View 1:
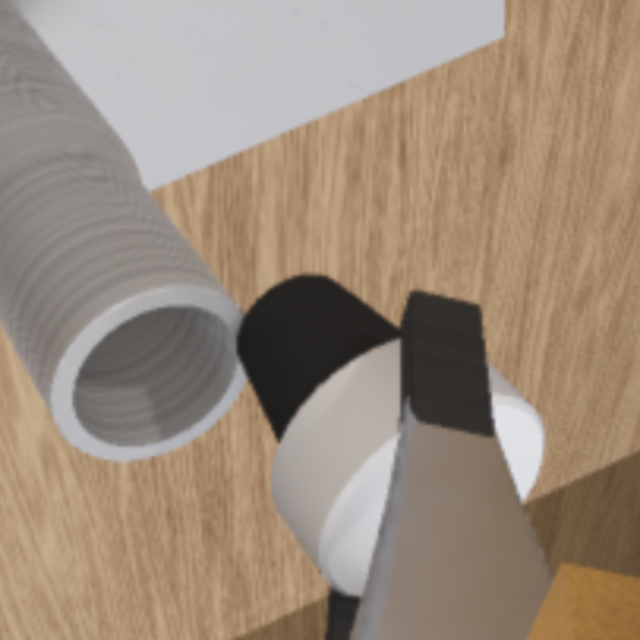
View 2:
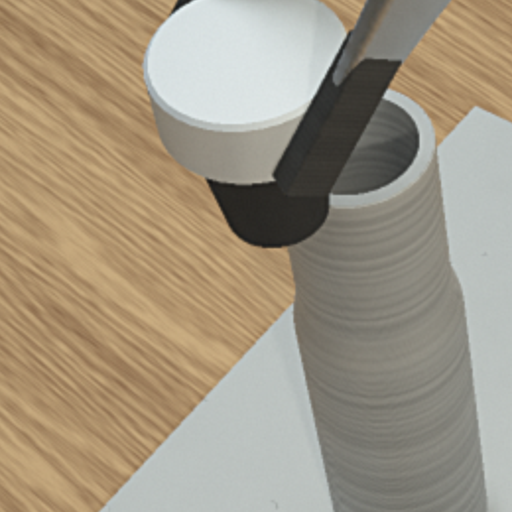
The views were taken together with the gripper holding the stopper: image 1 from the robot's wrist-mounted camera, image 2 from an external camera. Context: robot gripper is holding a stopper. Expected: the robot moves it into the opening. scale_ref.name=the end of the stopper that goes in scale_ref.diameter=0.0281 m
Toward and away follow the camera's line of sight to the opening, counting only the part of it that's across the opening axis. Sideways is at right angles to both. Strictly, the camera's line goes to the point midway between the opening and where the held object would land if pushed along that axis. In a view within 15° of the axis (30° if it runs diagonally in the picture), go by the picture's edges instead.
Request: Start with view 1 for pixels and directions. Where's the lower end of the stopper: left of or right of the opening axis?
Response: Right
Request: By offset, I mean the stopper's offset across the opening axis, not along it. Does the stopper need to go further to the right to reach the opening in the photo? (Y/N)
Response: N
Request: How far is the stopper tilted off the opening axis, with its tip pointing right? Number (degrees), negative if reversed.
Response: 0
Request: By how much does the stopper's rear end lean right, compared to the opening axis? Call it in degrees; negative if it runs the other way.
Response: 0
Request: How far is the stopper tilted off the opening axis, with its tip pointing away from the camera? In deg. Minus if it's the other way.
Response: 0
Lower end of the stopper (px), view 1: [293, 327]
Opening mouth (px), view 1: [158, 379]
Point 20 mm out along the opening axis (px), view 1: [210, 457]
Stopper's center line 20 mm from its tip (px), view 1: [352, 400]
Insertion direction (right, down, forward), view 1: [-0.52, -0.63, 0.57]
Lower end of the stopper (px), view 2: [277, 208]
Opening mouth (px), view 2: [351, 144]
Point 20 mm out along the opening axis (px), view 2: [340, 78]
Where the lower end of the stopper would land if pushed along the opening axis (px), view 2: [279, 216]
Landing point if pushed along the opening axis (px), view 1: [286, 319]
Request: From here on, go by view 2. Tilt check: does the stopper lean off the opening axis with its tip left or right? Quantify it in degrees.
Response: 0 degrees
